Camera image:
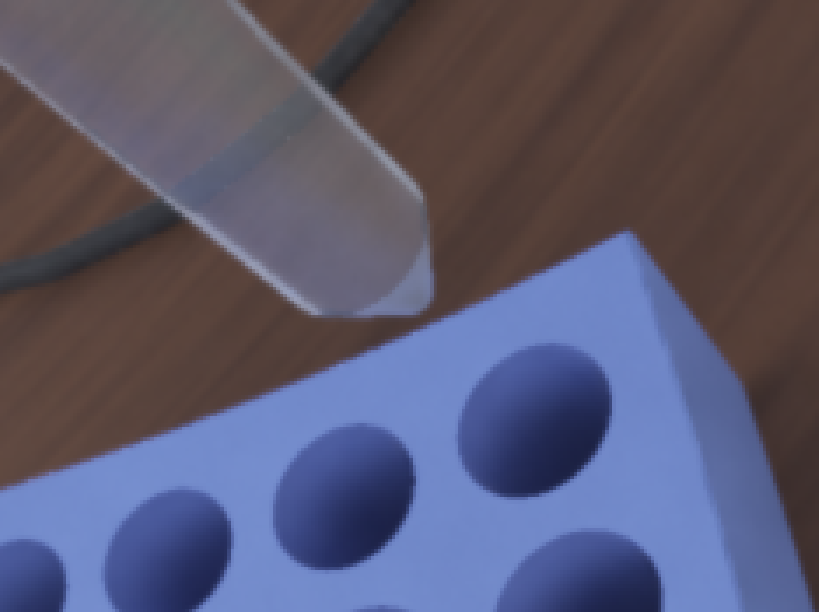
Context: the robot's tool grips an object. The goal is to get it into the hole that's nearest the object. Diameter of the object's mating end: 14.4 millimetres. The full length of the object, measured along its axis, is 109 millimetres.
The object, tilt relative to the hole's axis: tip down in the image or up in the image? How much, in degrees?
Up, 1 degree
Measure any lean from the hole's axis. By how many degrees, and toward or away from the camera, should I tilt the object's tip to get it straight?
2 degrees, toward the camera.
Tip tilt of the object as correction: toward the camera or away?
As correction, the tip should be tilted 2° toward the camera.
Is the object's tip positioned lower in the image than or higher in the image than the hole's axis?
Higher
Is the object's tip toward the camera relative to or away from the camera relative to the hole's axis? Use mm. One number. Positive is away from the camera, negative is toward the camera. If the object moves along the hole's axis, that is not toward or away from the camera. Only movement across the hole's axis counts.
1.9
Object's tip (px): (415, 296)
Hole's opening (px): (533, 419)
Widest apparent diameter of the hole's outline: 171 px
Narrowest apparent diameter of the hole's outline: 136 px
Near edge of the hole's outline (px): (585, 467)
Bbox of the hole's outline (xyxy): [457, 343, 611, 498]
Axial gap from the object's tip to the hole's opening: 29.0 mm
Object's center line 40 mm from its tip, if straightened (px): (180, 73)
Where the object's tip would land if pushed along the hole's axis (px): (529, 403)
